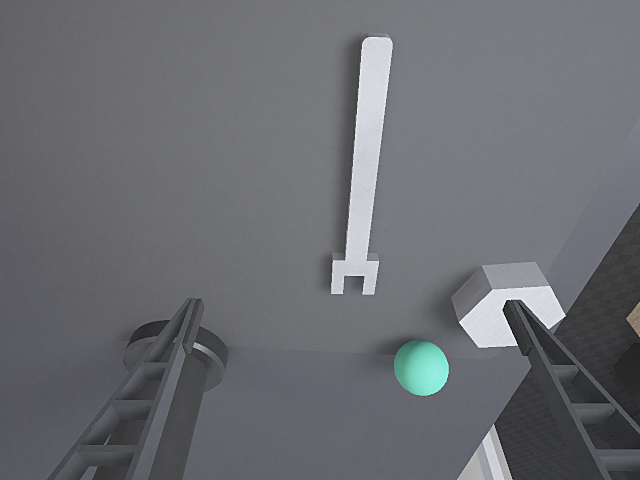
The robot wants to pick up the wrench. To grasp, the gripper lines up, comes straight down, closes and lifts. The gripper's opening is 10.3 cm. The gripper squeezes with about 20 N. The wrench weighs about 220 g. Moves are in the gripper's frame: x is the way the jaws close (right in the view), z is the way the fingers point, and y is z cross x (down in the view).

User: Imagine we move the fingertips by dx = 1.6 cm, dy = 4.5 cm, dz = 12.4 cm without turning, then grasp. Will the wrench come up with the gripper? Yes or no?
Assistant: Yes

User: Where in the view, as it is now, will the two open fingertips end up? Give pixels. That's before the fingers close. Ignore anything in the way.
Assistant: [285, 207] and [443, 207]

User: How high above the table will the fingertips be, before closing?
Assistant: 0.6 cm
